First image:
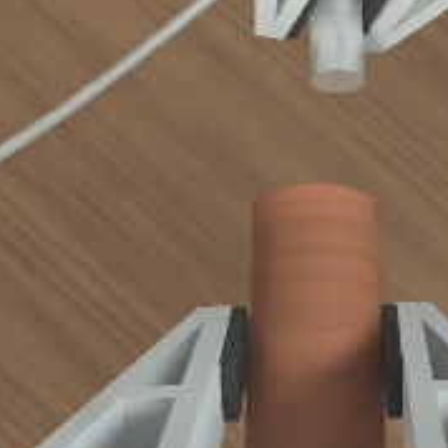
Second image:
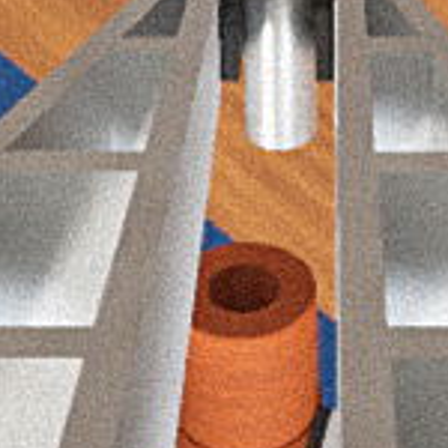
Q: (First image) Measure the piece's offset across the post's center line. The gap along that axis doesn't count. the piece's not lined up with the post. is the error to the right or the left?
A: to the left
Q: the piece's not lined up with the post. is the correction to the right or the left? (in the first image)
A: to the right
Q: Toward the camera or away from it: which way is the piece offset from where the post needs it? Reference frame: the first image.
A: Toward
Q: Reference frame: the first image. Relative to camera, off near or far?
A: Near
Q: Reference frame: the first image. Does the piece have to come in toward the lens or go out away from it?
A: out
